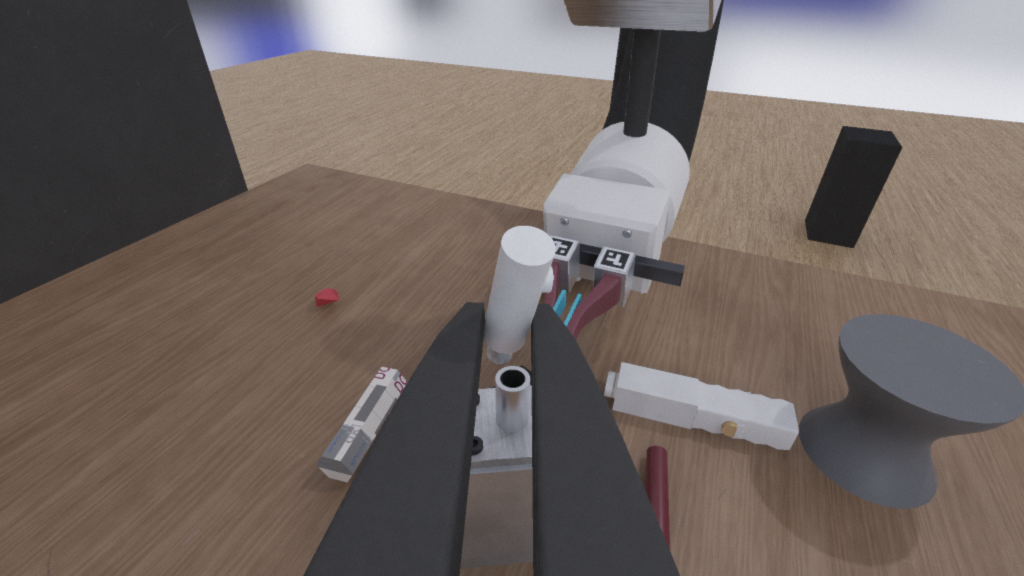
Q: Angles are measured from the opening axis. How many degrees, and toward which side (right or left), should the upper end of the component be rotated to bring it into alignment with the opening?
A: 9° to the left
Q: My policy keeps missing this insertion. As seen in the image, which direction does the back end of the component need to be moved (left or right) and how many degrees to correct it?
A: Left, 9 degrees
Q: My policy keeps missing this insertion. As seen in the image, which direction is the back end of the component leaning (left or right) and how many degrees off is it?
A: Right, 9 degrees
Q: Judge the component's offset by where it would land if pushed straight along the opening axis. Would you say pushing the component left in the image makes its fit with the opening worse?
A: Yes
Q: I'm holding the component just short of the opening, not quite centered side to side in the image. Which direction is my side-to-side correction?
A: Rightward.
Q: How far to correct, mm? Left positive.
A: -4.3 mm
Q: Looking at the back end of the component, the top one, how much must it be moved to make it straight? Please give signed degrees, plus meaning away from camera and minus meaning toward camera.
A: +15°
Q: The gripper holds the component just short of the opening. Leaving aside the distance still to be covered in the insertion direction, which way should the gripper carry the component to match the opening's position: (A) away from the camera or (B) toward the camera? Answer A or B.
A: A
